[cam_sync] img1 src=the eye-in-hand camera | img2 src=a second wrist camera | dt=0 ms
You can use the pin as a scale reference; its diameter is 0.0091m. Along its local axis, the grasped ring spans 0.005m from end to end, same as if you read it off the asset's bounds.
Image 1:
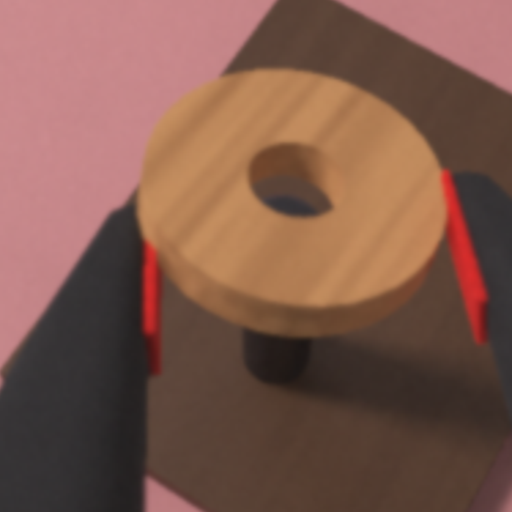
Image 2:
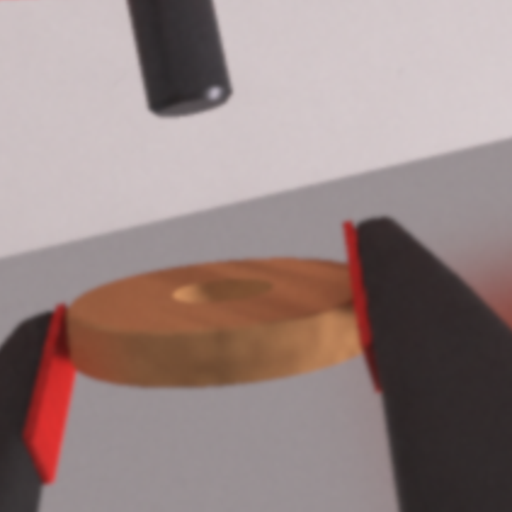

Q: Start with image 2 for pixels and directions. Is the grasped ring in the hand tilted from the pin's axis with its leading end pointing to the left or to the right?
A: Right

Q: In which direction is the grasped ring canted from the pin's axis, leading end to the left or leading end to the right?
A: Right

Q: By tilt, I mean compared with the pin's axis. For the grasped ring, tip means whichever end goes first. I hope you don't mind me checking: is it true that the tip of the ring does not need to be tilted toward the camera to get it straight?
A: Yes

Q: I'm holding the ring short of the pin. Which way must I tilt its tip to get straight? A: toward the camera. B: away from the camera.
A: B

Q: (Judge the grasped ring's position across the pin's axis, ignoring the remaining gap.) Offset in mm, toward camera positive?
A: 7.1 mm

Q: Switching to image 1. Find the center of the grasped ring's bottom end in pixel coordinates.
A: [288, 212]

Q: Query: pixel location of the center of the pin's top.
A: [283, 227]

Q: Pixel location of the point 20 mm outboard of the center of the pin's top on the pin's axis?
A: [287, 145]

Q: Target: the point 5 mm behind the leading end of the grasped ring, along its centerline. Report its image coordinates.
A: [296, 179]

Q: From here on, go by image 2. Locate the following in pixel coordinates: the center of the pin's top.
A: [192, 108]

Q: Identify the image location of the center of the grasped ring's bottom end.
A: [223, 290]

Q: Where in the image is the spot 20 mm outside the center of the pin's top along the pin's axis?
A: [231, 299]

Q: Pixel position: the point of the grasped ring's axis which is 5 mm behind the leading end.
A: [227, 341]

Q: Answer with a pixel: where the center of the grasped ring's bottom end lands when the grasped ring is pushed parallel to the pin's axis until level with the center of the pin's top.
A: [183, 96]

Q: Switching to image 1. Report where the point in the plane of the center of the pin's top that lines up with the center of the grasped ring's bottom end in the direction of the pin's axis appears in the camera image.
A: [283, 287]
